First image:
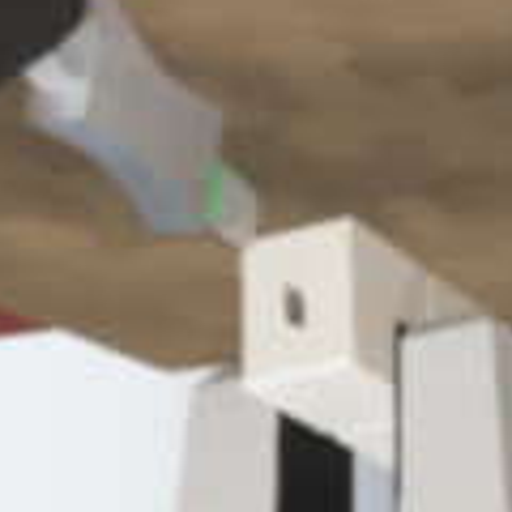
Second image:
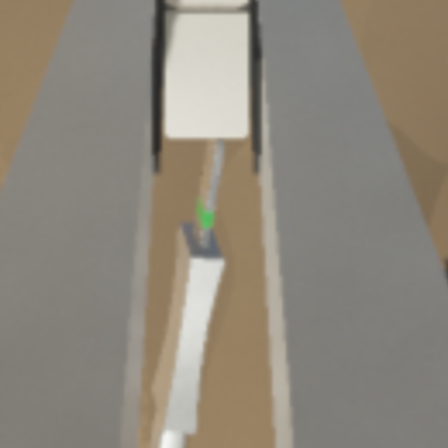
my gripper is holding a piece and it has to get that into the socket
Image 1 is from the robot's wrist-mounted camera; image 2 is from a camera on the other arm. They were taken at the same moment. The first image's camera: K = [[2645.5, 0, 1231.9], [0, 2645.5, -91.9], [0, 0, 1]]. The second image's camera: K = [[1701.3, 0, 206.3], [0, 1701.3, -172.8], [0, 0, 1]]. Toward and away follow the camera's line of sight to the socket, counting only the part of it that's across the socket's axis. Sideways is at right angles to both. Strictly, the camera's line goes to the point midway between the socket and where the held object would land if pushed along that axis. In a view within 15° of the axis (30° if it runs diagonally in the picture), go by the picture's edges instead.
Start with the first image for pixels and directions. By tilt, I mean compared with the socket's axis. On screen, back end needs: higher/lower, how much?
Lower, 4.8°

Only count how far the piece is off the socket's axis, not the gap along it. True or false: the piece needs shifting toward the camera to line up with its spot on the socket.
True

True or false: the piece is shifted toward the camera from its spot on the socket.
False

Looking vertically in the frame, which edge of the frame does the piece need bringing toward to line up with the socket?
The bottom edge

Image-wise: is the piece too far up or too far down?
Too far up

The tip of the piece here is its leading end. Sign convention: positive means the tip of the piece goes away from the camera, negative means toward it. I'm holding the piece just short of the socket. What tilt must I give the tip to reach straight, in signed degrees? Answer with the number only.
-7.5

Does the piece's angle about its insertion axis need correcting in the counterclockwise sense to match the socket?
Yes.

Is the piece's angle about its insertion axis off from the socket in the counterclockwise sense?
No.
